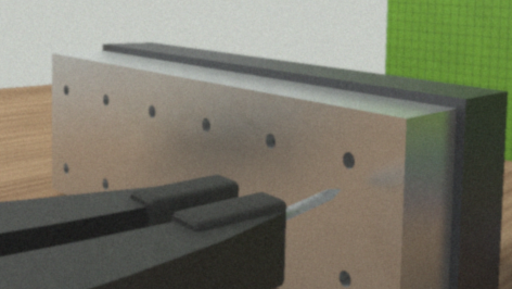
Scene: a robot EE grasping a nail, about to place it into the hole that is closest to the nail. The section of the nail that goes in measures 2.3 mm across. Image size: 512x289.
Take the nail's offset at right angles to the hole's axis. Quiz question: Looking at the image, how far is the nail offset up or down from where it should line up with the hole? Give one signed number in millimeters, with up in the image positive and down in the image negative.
-6 mm
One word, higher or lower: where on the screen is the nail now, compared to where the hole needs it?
lower
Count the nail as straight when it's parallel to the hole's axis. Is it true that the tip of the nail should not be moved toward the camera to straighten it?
No
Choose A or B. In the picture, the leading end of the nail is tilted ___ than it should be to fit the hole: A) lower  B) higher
B
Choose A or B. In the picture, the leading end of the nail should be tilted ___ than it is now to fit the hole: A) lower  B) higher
A
